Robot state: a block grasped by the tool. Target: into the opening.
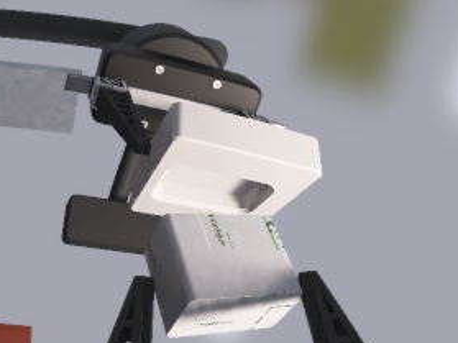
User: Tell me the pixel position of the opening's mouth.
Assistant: (212, 192)
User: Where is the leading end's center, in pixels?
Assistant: (208, 235)
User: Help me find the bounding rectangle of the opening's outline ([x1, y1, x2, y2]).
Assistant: [153, 166, 273, 214]
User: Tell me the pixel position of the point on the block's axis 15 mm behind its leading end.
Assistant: (222, 276)
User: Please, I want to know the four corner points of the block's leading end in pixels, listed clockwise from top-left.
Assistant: (162, 212), (273, 215), (244, 254), (142, 256)
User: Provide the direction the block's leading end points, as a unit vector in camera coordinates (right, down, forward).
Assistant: [-0.27, -0.84, 0.46]
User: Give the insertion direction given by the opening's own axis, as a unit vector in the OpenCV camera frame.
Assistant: [0.00, -0.95, 0.31]
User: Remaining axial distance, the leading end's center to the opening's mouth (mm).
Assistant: 34 mm
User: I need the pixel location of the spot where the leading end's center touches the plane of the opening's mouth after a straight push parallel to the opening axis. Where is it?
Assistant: (206, 144)
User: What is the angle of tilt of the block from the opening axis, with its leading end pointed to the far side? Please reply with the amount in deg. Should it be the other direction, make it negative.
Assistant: +10
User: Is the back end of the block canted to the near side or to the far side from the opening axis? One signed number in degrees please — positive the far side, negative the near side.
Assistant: -10
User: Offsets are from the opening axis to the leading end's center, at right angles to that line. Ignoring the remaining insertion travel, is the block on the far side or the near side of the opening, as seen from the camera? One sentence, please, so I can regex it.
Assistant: It is on the near side.
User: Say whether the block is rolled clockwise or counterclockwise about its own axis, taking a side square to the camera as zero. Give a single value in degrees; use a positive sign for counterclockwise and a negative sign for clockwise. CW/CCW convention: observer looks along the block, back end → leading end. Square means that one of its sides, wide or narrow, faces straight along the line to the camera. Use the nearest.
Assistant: -34
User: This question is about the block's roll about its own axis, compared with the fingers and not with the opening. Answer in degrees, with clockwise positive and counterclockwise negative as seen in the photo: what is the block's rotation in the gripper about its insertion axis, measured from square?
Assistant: +22°
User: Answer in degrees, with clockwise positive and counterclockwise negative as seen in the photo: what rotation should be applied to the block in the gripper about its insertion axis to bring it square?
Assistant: -22°
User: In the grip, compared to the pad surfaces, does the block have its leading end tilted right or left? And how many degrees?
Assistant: 14° left
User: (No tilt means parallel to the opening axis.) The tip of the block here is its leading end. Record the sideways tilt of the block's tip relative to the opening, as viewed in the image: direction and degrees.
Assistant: Left, 16°
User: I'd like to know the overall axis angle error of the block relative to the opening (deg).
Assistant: 19
